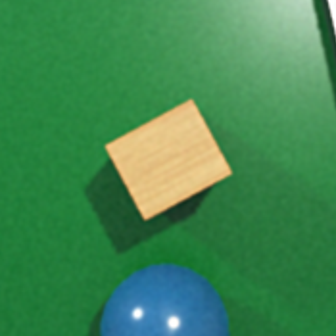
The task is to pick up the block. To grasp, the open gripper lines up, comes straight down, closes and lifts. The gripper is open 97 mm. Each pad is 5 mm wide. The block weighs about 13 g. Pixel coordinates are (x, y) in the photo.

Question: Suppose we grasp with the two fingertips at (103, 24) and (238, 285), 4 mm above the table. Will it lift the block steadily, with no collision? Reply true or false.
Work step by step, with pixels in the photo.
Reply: Way in: clear.
The fingers overlap it by 28 mm from their tips.
Width at the pads: 23 mm
Once gripped, the pads press on it head-on.
Weight: about 13 g
Center of mass: (170, 157), 0 mm horizontally from the middle of where it's gripped
The pads can hold that.
Answer: true
